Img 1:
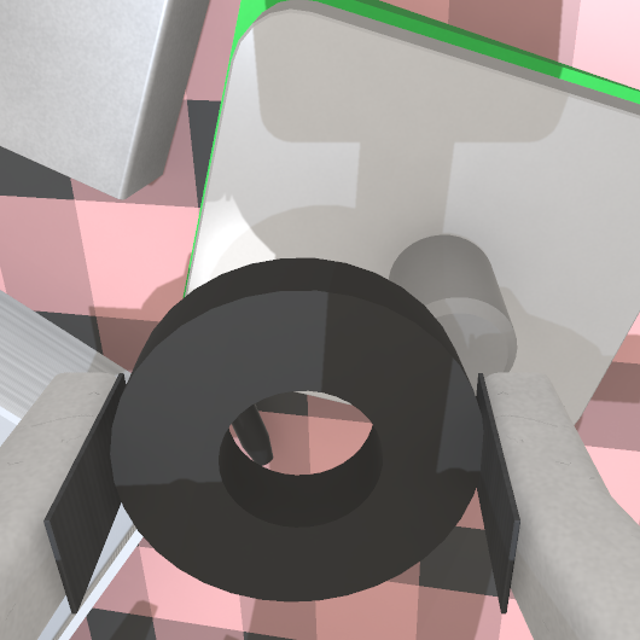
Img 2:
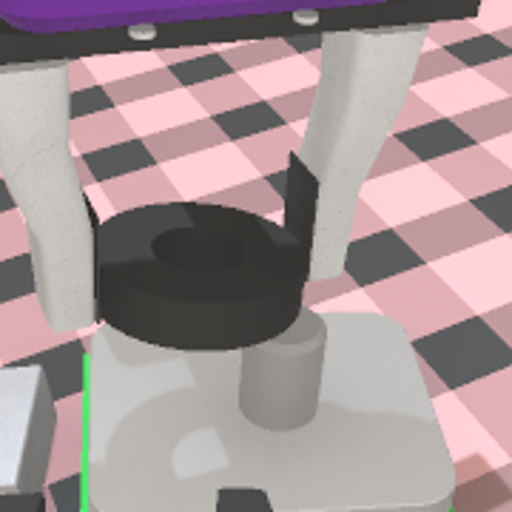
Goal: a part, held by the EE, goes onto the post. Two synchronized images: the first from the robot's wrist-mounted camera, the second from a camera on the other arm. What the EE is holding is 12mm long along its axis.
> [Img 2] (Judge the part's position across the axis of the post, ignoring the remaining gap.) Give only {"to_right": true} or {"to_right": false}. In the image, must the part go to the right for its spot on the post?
{"to_right": true}
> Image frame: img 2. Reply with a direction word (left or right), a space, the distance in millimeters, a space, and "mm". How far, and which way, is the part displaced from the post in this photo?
left 22.4 mm
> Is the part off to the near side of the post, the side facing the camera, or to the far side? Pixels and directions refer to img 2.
near
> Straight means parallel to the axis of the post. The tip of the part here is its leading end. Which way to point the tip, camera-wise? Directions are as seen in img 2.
Away from the camera.
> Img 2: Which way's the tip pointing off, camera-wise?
Toward the camera.
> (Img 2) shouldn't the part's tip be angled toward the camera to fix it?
no
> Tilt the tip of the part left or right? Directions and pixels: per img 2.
Right
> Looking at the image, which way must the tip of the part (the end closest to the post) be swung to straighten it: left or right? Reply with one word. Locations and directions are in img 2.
right
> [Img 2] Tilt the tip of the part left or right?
Right
